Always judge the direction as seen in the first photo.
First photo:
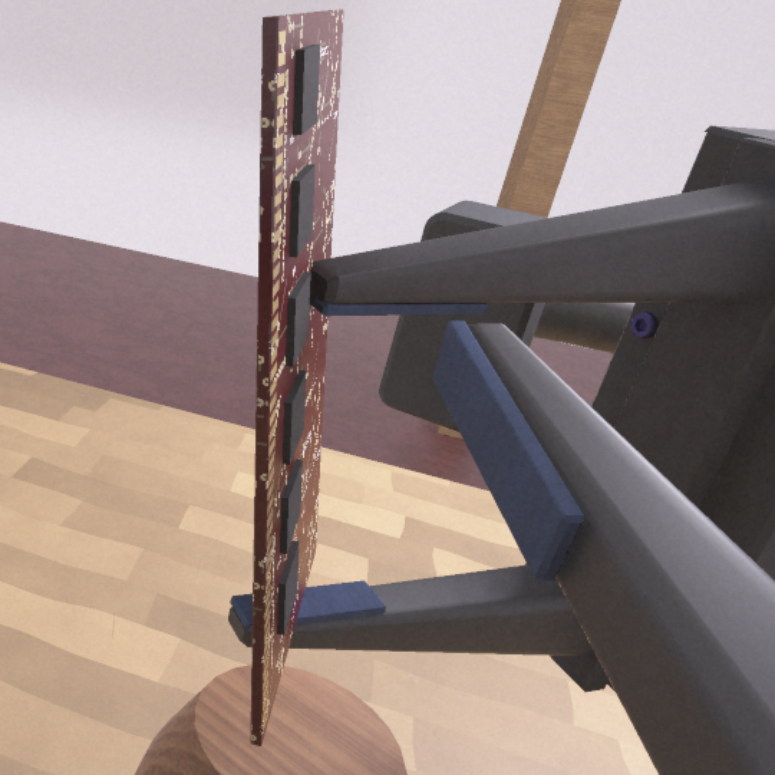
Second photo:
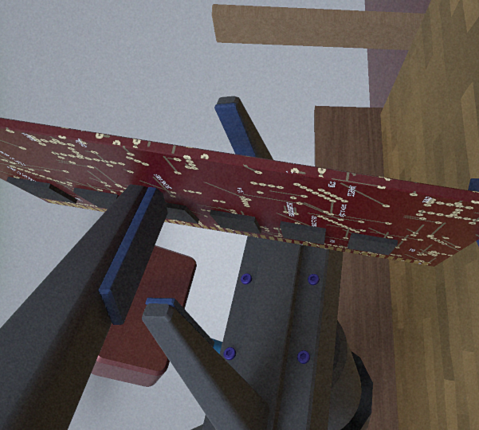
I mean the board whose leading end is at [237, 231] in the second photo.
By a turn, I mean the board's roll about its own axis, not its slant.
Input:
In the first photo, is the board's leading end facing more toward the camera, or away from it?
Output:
toward
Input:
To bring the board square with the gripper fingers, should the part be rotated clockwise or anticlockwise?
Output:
clockwise
